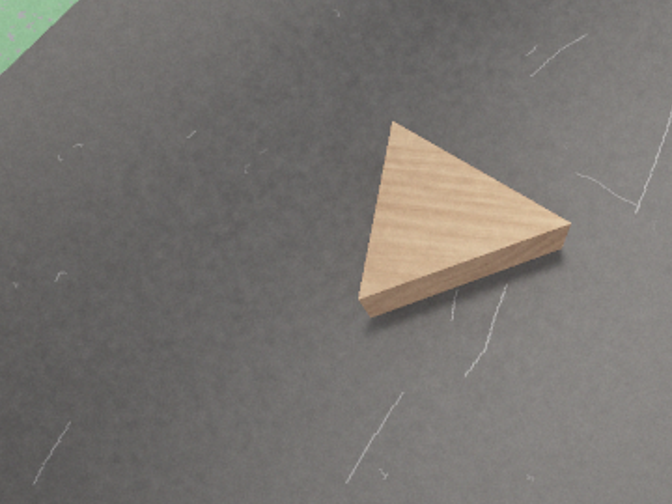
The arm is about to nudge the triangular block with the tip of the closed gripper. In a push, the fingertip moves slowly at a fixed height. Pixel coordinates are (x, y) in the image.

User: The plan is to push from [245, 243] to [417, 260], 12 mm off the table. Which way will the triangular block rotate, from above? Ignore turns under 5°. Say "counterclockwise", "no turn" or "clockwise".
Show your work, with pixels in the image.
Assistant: In the image, it goes mostly right.
The center of mass is at [442, 224].
The push's line passes below the center of mass.
Pushing right, below the center of mass, turns it counterclockwise.
Answer: counterclockwise
